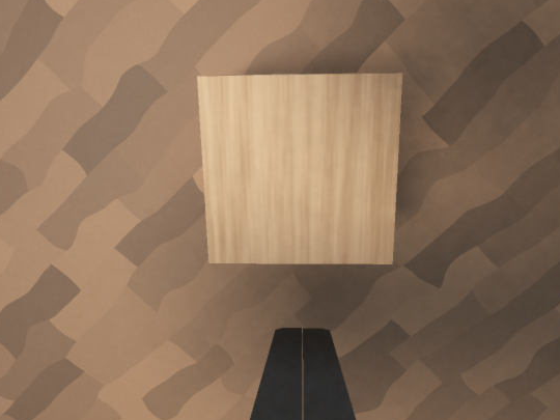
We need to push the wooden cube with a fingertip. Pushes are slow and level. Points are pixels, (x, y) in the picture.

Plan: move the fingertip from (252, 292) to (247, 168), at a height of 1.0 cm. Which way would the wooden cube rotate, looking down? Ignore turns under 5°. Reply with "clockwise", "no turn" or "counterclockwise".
clockwise
